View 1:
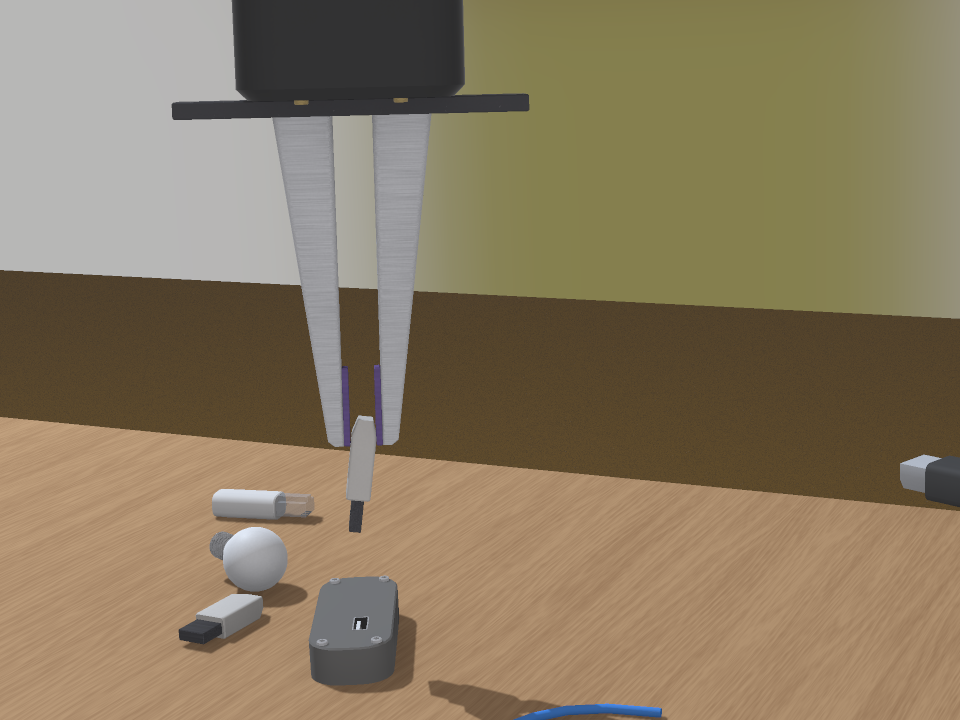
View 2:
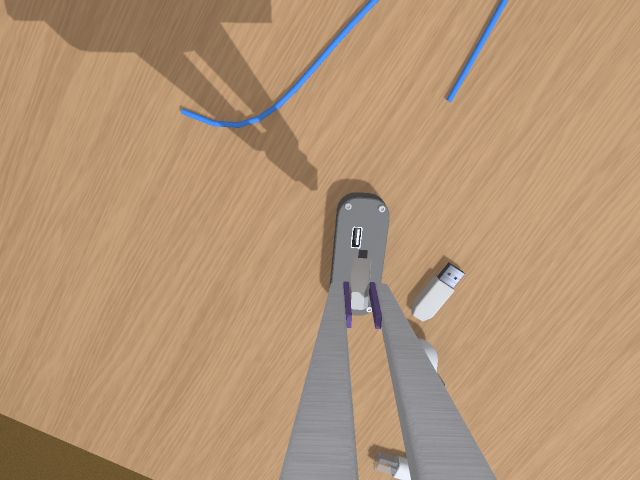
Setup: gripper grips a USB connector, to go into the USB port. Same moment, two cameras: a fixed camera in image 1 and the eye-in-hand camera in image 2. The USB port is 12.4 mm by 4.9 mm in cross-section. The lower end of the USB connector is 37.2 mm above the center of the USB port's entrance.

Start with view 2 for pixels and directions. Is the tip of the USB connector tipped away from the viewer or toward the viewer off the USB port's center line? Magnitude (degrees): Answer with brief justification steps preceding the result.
Tip at (362, 260)
30 mm back along its center line: (359, 288)
If it were straight, that would be at (369, 284)
The difference has a component of 1.1 px away from the viewer
At about 2.0 px/mm, that's 1.1 / 2.0 = 0.6 mm
Its tail end leans asin(0.6 / 30) = 1° that way, so its tip points toward the viewer
=> 1° toward
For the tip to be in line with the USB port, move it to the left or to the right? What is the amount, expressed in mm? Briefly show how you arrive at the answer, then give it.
Tip at (362, 260), USB port at (356, 237)
Gap along the axis ≈ 37.2 mm
Pushed straight in, it lands at (356, 237)
Its miss has a component of 0.1 px to the left
Scale that way ≈ 1.69 px/mm
Offset = 0.1 / 1.69 = 0.1 mm
=> 0.1 mm right
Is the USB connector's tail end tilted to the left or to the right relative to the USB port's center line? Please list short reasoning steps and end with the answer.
Tip at (362, 260)
30 mm back along its center line: (359, 288)
If it were straight, that would be at (369, 284)
The difference has a component of 11.0 px to the left
At about 2.21 px/mm, that's 11.0 / 2.21 = 5.0 mm
Its tail end leans asin(5.0 / 30) = 10° that way, so its tip points to the right
=> left
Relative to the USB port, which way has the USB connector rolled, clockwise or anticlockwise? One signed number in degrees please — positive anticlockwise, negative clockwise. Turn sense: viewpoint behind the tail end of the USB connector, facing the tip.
3
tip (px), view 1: (354, 528)
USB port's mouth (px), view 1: (360, 623)
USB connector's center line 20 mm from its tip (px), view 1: (360, 475)
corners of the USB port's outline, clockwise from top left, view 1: (355, 617), (367, 617), (366, 629), (353, 629)
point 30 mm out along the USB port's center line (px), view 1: (355, 546)
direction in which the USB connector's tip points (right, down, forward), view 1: [-0.11, 0.98, 0.15]
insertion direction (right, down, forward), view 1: [0.04, 0.97, 0.22]
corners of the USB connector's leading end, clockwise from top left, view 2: (359, 249), (367, 250), (366, 271), (357, 270)
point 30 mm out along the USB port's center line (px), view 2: (361, 255)
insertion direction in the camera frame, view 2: [-0.01, -0.32, 0.95]
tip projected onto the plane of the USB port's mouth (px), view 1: (360, 623)
